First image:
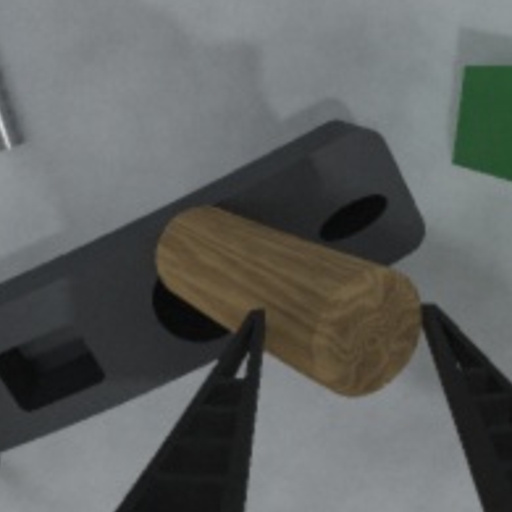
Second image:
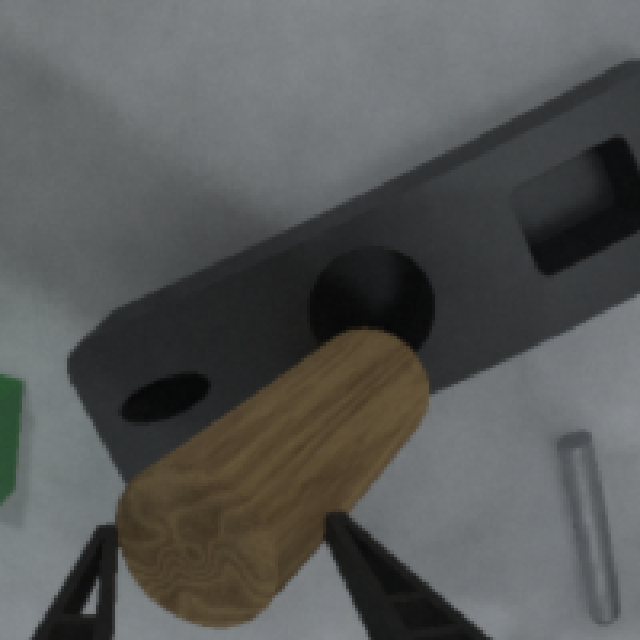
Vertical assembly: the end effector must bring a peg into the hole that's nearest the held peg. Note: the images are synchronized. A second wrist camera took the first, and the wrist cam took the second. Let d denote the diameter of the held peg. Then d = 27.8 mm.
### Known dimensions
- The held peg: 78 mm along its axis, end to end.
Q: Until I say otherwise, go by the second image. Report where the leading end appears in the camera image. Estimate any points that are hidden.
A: (371, 386)
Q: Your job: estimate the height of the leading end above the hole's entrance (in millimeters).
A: 4
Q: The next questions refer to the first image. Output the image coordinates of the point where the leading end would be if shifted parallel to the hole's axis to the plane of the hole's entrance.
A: (196, 247)
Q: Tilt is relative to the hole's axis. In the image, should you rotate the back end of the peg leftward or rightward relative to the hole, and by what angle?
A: Leftward, 20°
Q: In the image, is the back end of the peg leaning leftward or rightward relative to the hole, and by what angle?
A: Rightward, 20°
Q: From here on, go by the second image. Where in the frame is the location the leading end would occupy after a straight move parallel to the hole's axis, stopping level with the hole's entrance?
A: (371, 380)
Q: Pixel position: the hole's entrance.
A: (372, 309)
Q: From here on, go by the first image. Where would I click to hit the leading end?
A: (198, 251)
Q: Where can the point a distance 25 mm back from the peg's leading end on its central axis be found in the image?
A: (241, 273)
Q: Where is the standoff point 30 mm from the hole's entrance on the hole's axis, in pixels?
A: (211, 337)
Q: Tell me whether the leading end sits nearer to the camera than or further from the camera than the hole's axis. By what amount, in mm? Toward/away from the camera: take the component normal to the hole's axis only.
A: 16 mm nearer
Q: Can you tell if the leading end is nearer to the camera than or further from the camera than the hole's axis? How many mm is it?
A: 16 mm nearer
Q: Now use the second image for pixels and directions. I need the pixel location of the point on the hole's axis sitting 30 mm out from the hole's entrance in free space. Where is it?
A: (376, 351)
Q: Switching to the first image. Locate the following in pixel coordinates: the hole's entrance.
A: (200, 299)
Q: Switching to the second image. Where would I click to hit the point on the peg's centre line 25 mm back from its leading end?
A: (328, 427)
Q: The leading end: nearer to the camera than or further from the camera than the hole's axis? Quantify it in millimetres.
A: 16 mm further
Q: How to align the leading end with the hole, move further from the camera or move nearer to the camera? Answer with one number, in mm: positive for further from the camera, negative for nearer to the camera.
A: -16
